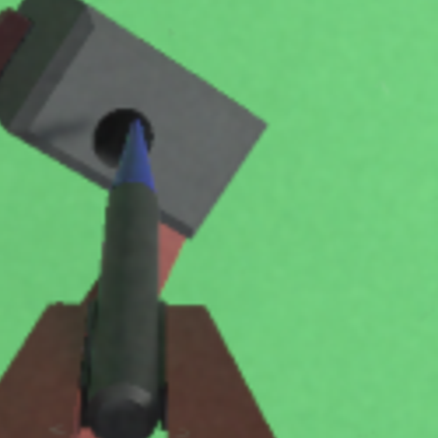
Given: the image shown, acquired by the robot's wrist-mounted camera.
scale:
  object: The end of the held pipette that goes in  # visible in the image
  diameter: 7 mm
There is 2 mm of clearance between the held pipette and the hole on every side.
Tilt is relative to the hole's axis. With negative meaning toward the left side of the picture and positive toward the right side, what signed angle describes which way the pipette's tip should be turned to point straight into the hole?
-18°
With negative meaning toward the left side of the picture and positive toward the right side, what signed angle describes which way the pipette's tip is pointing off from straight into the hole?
+18°
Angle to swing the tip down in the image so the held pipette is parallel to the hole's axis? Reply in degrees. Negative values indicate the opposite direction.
+2
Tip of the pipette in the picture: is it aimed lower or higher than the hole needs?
higher
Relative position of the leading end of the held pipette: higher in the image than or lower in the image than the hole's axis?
Higher
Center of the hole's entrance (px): (123, 138)
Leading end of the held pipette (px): (136, 124)
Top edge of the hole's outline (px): (123, 107)
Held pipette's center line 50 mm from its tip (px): (130, 242)
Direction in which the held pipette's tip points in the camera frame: [0.03, -0.36, 0.93]
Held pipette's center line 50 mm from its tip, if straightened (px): (248, 224)
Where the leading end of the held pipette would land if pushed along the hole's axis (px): (121, 111)
